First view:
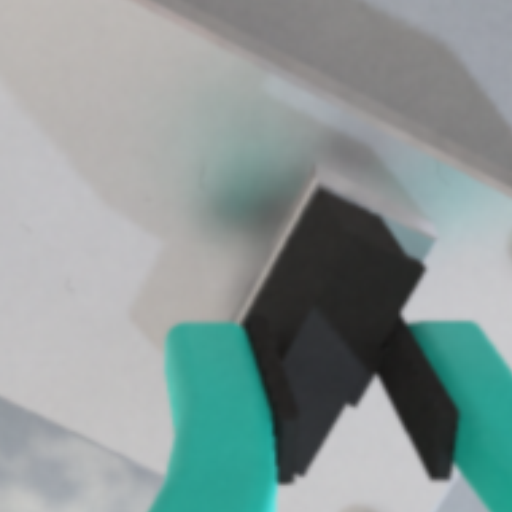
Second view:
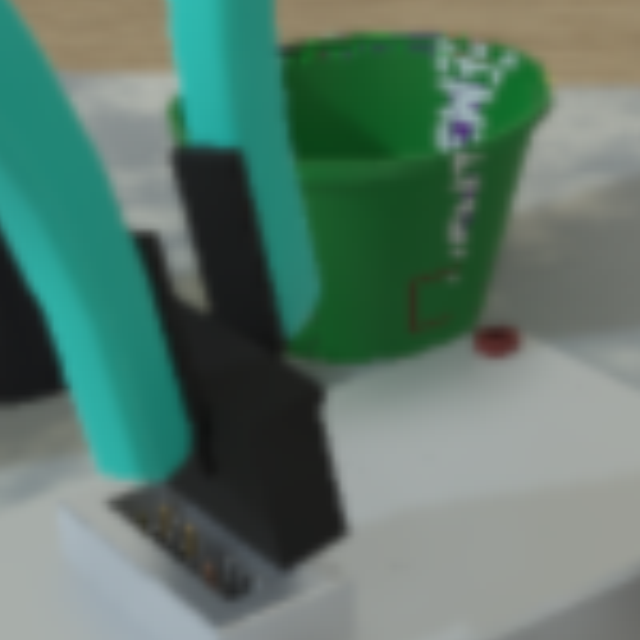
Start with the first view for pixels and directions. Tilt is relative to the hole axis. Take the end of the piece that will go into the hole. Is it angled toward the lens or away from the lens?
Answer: Toward the lens
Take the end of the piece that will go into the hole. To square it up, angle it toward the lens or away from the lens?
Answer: Away from the lens
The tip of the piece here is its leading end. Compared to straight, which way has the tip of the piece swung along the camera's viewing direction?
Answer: Toward the camera
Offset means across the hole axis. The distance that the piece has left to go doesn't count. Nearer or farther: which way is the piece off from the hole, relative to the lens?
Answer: Nearer
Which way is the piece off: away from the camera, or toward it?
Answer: toward
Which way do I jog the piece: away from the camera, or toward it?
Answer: away
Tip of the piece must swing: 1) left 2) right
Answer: 2
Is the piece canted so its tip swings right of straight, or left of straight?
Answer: Left
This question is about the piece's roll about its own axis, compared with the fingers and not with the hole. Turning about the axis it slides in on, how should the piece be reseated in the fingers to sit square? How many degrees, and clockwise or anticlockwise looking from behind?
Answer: 25 degrees anticlockwise
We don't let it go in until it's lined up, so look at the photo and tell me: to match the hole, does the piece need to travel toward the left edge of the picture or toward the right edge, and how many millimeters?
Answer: Toward the right edge, 1.3 mm
